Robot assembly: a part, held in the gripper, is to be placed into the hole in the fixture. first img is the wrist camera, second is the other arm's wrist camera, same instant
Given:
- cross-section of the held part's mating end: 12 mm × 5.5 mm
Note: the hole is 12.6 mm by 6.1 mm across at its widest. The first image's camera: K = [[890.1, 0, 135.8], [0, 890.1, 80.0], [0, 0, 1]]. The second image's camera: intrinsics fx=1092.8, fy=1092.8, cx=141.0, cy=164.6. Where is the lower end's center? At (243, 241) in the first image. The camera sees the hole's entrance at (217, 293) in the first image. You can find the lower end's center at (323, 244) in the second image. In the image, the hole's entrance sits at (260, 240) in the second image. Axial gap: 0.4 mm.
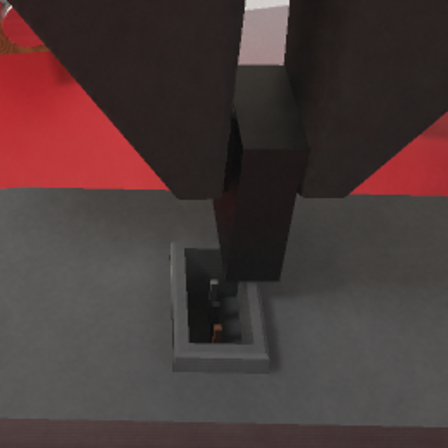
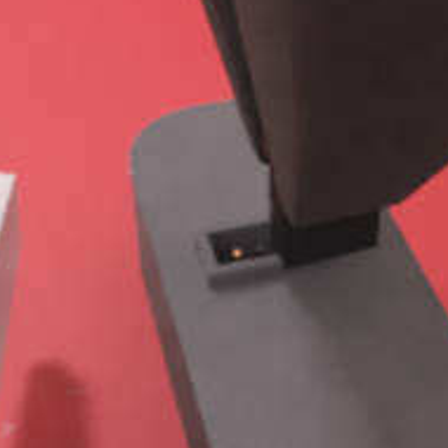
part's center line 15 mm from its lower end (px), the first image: (261, 129)
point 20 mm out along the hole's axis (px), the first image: (232, 131)
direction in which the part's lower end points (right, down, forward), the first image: [-0.04, 0.82, 0.57]
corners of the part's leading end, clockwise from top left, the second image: (270, 241), (360, 219), (377, 248), (284, 271)
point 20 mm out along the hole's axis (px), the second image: (259, 113)
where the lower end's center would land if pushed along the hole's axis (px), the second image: (323, 247)
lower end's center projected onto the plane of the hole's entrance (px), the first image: (243, 243)
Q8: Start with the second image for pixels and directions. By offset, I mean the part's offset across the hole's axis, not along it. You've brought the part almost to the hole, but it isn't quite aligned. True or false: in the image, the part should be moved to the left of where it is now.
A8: True
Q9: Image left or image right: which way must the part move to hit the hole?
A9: Image left
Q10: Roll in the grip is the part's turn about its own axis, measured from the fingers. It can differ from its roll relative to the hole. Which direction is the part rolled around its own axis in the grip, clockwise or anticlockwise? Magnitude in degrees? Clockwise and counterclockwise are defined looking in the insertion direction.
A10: 0 degrees
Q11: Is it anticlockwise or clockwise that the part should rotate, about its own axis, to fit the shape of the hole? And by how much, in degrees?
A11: clockwise, 3 degrees
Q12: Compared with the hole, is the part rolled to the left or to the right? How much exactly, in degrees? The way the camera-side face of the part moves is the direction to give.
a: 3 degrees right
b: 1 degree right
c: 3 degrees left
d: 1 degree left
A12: a
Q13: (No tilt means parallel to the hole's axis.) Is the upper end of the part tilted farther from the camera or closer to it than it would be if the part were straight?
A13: closer
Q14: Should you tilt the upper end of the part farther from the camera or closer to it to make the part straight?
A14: farther
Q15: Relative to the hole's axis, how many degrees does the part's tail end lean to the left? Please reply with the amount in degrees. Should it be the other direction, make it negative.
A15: 1
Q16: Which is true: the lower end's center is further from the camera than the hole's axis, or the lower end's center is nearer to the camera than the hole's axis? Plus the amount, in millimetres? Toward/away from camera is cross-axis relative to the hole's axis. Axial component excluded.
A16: nearer, 1 mm
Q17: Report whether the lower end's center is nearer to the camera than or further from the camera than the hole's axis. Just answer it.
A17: nearer
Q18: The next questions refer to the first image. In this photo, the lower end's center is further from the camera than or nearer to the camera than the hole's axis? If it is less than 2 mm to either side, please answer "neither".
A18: further
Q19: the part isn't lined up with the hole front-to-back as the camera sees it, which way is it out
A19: back, away from the camera
